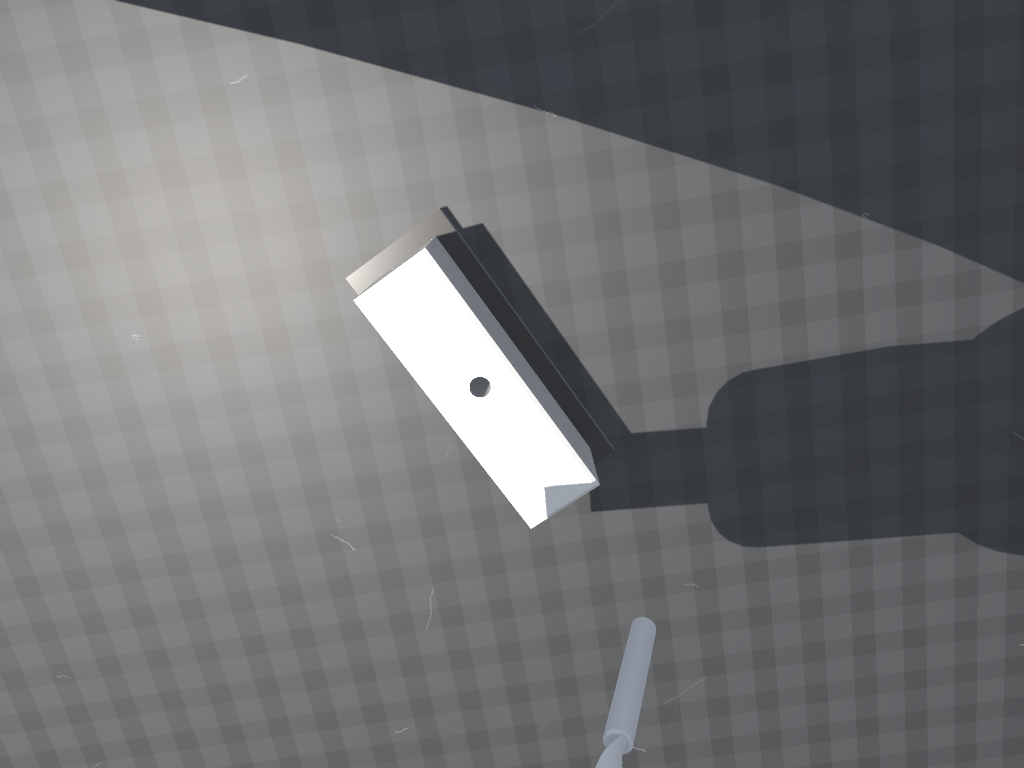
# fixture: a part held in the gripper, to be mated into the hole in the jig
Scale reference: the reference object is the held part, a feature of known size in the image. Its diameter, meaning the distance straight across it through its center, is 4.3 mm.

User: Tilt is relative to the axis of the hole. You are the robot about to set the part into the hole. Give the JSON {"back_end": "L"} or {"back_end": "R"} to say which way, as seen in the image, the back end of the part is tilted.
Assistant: {"back_end": "L"}

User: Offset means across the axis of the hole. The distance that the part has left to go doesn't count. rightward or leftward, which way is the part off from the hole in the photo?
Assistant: rightward

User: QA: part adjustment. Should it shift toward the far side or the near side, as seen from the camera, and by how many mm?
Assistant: Near side, 36.7 mm
